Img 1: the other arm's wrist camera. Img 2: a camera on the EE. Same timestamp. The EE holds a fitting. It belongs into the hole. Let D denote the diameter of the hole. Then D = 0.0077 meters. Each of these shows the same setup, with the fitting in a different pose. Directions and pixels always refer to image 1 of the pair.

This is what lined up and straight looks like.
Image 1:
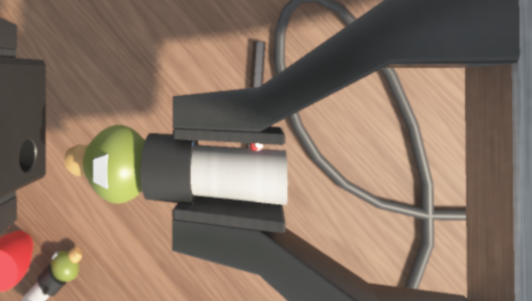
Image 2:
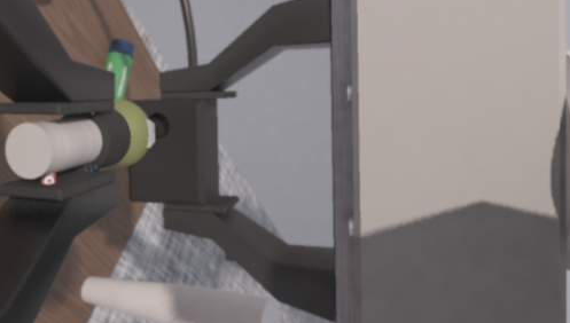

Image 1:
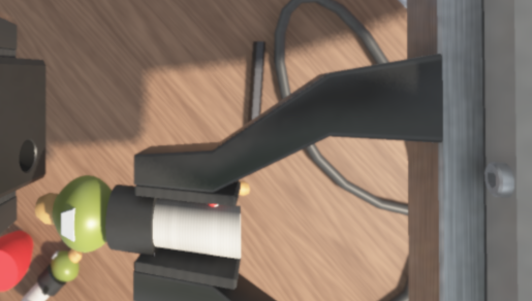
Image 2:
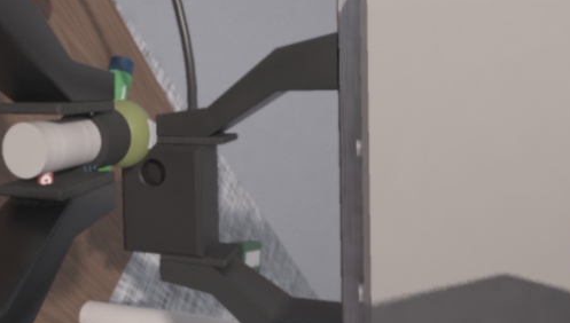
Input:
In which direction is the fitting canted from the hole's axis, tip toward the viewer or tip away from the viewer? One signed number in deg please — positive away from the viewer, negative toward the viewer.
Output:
-2
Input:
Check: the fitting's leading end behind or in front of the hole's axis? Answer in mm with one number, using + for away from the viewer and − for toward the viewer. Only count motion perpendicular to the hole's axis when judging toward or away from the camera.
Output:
4.6

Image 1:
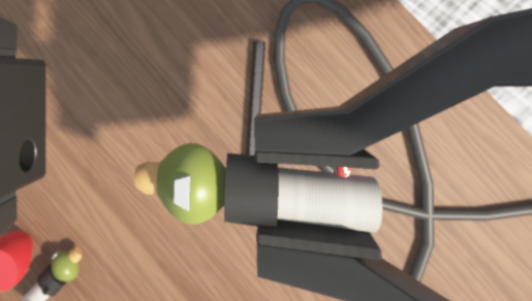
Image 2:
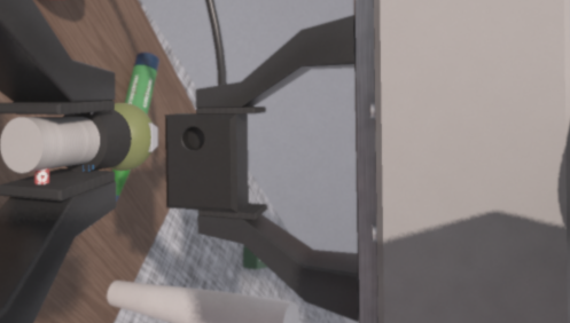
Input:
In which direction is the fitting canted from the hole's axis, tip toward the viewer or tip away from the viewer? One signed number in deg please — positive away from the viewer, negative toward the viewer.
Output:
-3
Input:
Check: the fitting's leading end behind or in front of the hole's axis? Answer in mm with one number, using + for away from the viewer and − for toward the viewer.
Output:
4.0
